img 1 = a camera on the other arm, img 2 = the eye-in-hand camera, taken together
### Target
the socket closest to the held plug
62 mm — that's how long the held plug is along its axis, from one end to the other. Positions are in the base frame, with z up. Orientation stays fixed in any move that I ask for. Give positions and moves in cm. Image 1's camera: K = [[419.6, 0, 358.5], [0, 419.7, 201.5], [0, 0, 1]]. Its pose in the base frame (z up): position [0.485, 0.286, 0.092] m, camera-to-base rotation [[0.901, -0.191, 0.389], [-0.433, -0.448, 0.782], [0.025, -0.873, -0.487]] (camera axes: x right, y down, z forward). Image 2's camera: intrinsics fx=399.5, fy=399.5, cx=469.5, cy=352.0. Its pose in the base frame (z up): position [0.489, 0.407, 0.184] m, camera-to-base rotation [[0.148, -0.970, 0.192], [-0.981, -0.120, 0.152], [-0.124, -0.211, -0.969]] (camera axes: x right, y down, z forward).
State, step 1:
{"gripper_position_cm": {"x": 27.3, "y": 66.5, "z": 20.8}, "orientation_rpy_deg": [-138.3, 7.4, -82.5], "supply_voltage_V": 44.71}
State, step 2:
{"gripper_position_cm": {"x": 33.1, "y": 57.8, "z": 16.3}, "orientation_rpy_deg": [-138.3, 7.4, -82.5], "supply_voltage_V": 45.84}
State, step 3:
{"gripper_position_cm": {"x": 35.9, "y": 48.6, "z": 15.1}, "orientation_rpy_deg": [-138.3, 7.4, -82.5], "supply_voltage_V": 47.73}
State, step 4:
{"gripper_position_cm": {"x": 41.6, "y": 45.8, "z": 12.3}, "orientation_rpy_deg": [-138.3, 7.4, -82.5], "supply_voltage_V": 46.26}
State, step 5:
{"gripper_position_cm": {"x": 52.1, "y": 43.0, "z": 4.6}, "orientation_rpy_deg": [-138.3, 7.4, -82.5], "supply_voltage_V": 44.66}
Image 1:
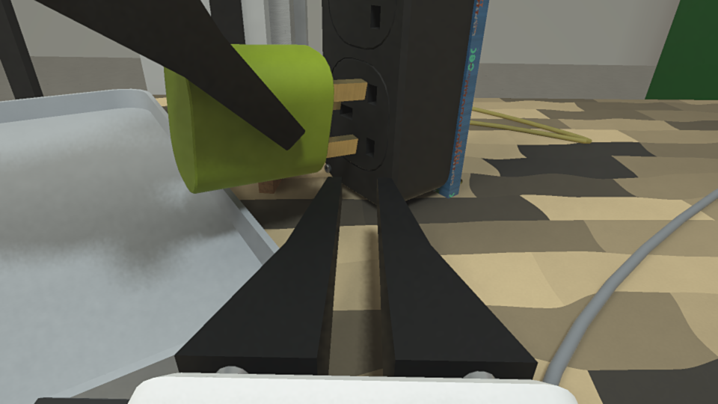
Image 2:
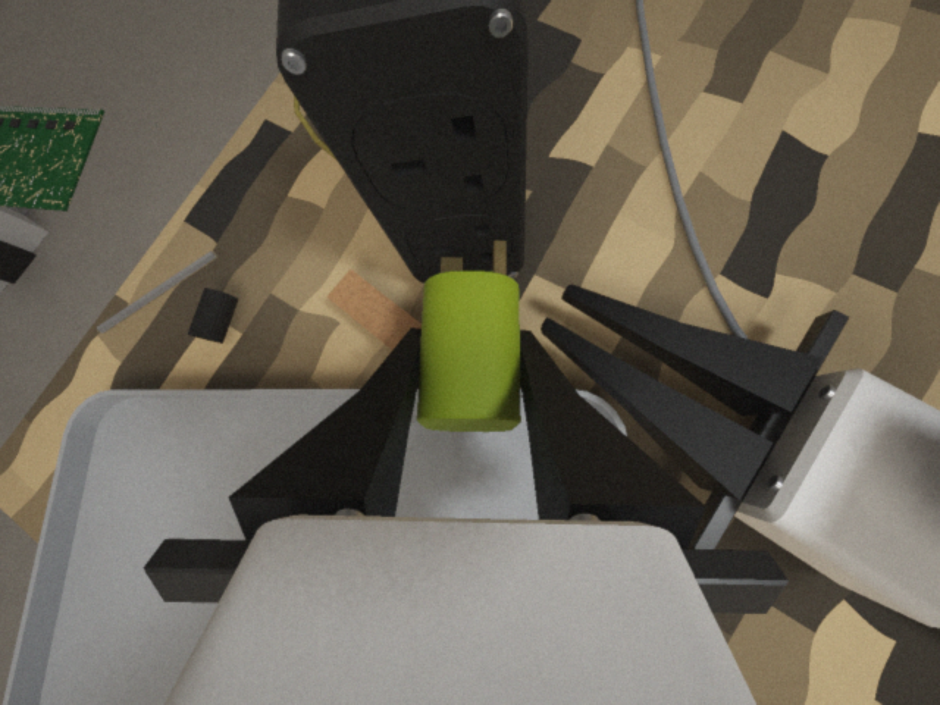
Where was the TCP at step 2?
{"x": 33.1, "y": 57.8, "z": 16.3}
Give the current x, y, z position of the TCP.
{"x": 52.1, "y": 43.0, "z": 4.6}
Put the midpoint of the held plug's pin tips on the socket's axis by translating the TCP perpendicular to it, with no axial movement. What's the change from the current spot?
{"x": -0.1, "y": 0.4, "z": -0.6}
